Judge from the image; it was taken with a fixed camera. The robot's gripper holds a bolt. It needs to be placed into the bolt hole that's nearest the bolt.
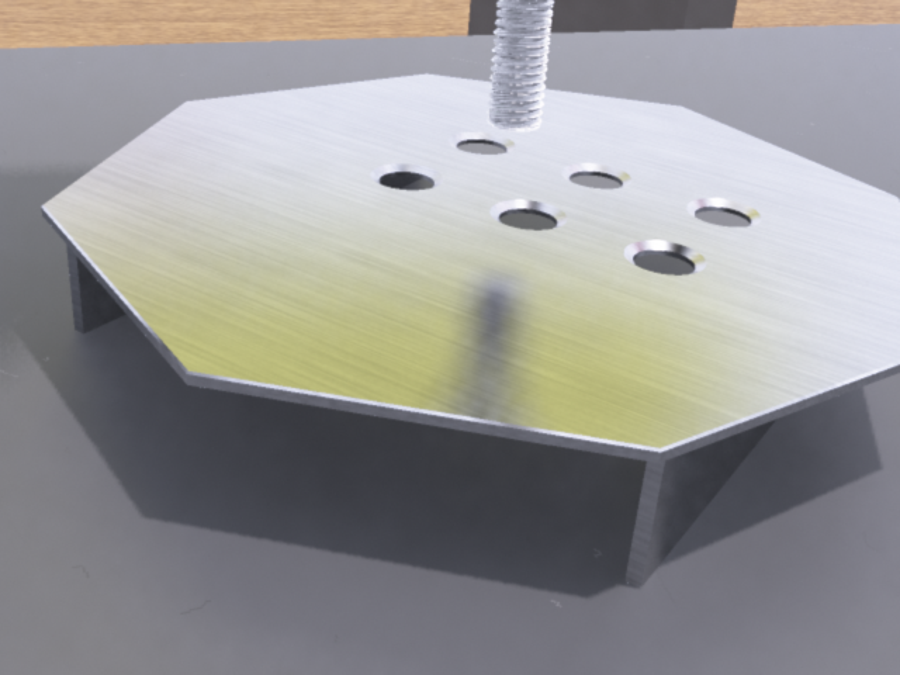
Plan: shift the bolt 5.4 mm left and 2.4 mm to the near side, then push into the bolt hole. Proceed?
No. That move goes the wrong way. Move the bolt 5.4 mm right and 2.4 mm to the near side. Then guide it straight in.
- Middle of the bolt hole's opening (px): [528, 214]
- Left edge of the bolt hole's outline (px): [499, 211]
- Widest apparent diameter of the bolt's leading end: 53 px
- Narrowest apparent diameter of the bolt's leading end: 17 px
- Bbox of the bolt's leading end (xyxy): [487, 115, 539, 132]
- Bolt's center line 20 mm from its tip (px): [522, 31]
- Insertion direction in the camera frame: [-0.08, 0.87, 0.48]
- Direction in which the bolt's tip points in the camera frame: [-0.07, 0.87, 0.48]
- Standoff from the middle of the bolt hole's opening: 19.8 mm
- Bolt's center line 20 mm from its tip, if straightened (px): [522, 31]
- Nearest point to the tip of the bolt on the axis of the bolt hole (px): [538, 129]
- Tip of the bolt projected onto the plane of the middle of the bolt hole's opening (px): [505, 208]
